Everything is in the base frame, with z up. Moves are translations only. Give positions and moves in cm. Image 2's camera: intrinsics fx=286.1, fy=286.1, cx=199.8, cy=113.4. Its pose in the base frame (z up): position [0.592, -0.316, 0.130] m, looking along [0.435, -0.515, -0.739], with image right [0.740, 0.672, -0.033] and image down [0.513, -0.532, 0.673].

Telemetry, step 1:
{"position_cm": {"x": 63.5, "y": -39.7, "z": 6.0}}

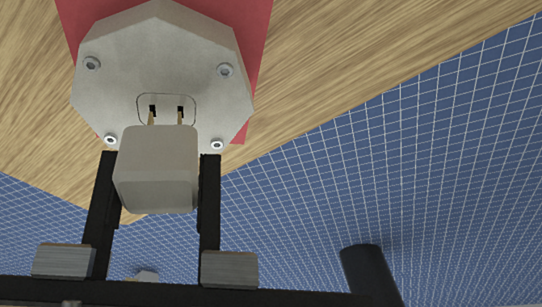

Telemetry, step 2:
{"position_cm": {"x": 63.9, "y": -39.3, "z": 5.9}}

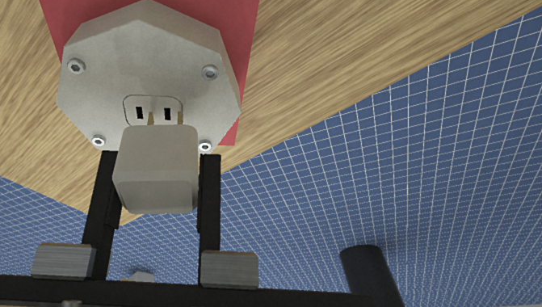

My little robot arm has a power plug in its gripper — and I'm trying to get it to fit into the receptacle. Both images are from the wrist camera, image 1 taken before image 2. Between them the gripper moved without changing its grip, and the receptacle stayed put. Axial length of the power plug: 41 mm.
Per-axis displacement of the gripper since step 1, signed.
{"x": 0.4, "y": 0.4, "z": -0.1}

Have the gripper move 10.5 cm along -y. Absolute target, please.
{"x": 63.9, "y": -49.8, "z": 5.9}
